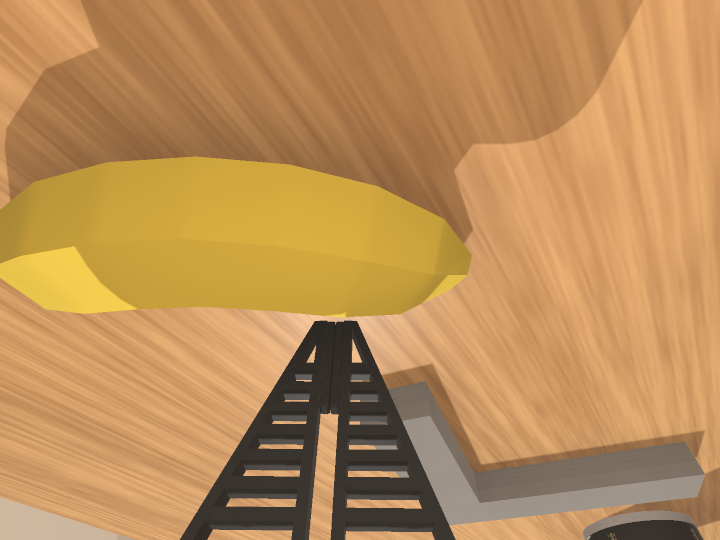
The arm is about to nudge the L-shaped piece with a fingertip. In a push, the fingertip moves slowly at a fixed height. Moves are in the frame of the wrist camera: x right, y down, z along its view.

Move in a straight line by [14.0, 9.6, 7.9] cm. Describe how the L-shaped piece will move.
It slides, and turns clockwise by about 20° (seen from above).

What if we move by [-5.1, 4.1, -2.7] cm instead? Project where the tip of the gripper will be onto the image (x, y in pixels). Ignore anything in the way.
[118, 510]

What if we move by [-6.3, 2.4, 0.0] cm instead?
[133, 403]

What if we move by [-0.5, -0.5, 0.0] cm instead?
[319, 310]
